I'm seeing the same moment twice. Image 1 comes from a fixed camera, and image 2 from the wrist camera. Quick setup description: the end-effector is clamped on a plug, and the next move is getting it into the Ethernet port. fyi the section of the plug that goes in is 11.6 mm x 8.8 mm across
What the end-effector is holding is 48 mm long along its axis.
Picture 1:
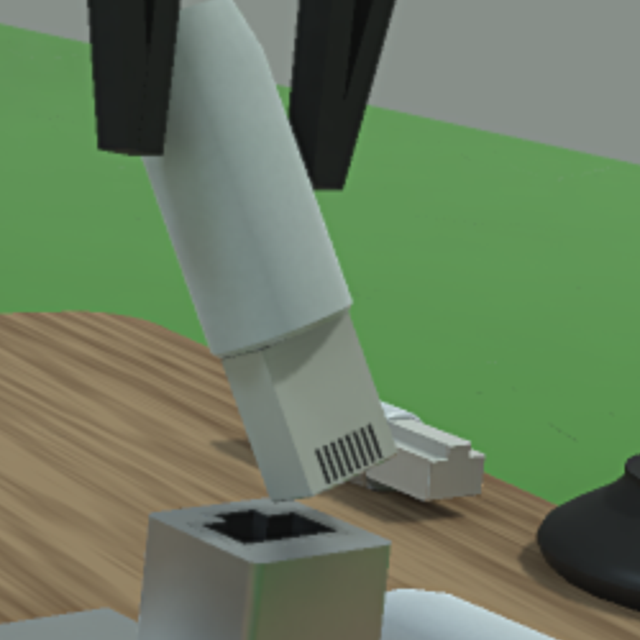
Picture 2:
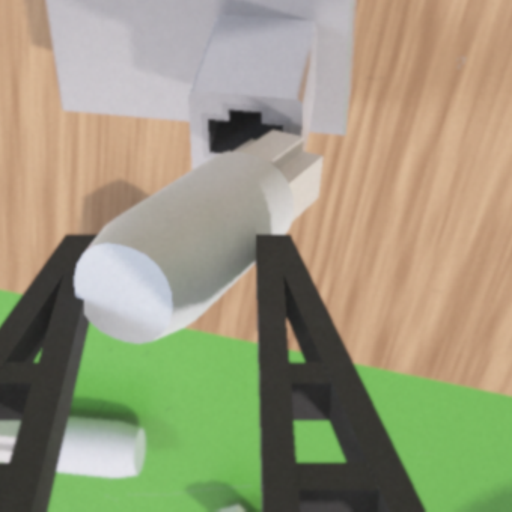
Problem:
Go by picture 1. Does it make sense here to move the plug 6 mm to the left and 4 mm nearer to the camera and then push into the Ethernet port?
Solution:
Not yet. Swing the plug's rear end 26 deg to the right and 6 deg nearer to the camera, pivoting on its tip. Then make that move, and guide it straight in.
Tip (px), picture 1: [335, 479]
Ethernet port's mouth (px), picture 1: [270, 528]
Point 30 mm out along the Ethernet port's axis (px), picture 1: [302, 220]
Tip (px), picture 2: [285, 167]
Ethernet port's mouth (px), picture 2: [245, 139]
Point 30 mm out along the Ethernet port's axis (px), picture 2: [209, 282]
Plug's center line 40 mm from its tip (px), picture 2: [157, 266]
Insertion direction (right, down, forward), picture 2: [0.16, -0.55, 0.82]
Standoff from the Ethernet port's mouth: 5 mm
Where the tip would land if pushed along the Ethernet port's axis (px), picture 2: [288, 148]
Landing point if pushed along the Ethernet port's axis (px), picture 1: [330, 524]

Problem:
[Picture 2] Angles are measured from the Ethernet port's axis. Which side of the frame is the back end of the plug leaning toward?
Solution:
Left

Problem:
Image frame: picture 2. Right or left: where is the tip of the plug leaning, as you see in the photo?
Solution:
right
